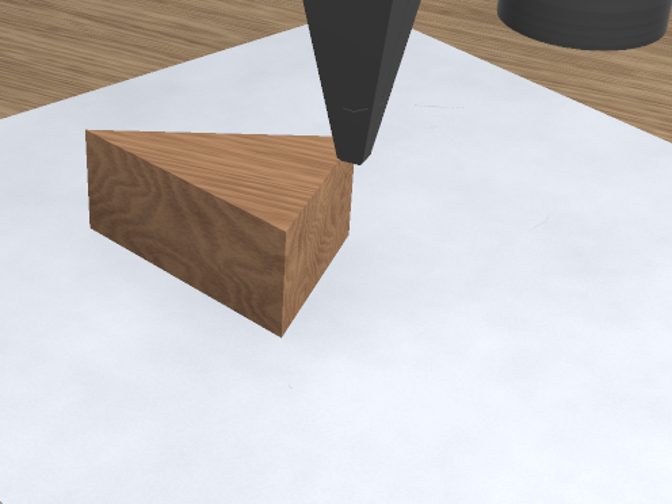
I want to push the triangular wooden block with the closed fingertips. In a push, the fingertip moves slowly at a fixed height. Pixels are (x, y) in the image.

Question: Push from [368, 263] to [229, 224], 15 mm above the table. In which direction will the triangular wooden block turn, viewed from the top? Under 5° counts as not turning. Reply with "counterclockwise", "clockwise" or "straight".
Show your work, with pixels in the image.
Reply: In the image, it goes mostly left.
The center of mass is at [239, 214]. Projected to the push's height, it's at [239, 226].
The push's line passes through the center of mass.
Pushing left, through the center of mass, slides it with almost no turn.
Answer: straight
